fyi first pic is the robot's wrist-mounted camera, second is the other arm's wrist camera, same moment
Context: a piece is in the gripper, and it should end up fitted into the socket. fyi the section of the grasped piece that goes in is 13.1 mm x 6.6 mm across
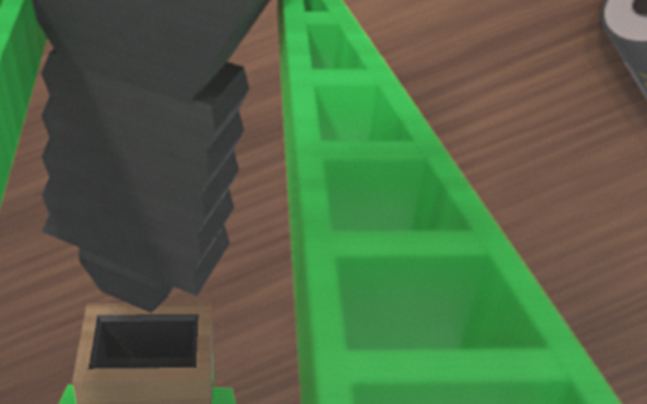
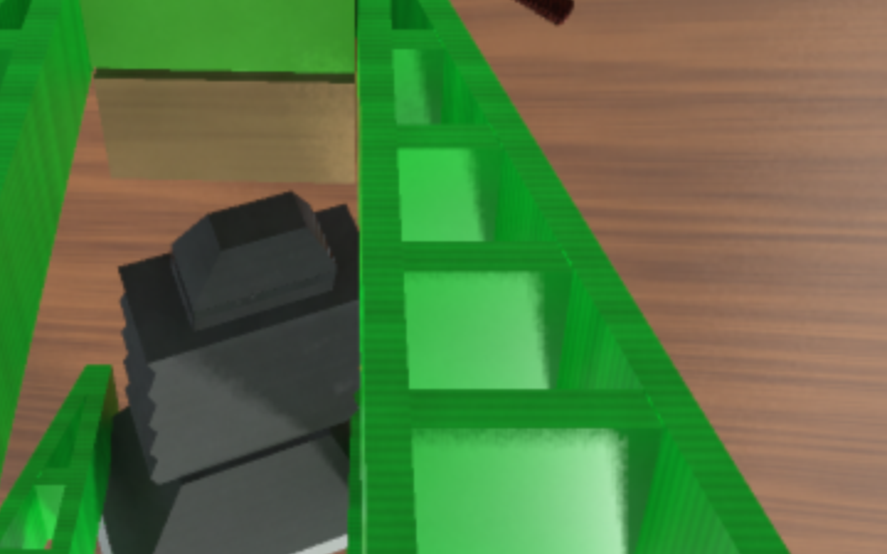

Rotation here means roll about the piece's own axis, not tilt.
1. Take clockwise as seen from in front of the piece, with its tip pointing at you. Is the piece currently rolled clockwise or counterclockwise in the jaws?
counterclockwise
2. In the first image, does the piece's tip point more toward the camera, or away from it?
away
